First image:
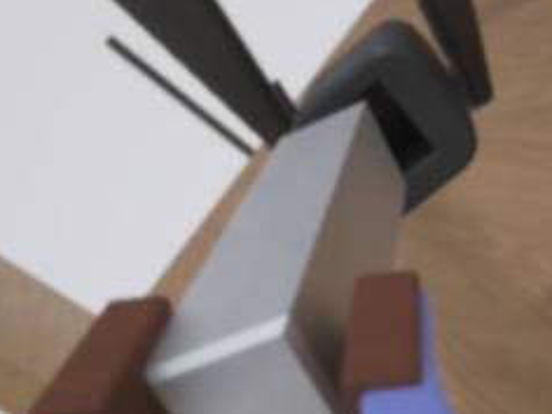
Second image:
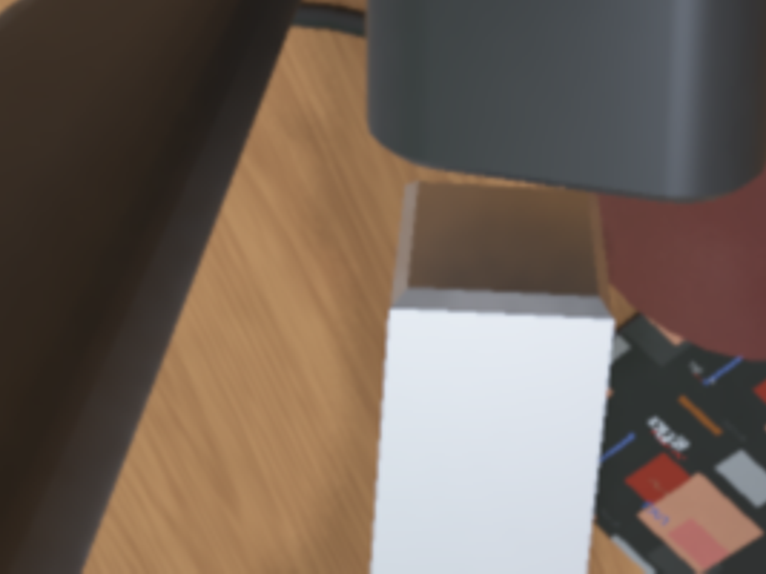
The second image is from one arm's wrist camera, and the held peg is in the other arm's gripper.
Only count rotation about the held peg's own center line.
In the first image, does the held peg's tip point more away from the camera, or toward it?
away
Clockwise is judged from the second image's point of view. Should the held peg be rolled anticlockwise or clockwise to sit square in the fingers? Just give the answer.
anticlockwise
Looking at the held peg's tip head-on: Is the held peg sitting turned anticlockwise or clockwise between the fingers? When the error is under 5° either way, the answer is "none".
clockwise
